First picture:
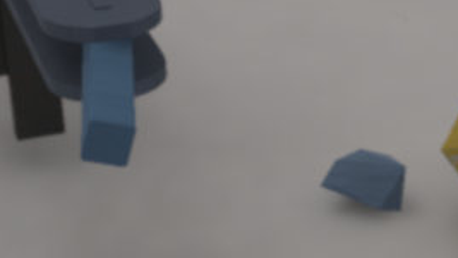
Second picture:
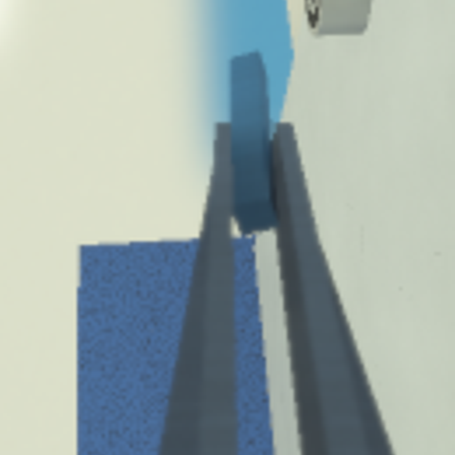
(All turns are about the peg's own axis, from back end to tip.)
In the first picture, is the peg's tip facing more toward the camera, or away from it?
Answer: toward

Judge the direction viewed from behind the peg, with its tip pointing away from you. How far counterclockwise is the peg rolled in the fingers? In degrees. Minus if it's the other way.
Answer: +17
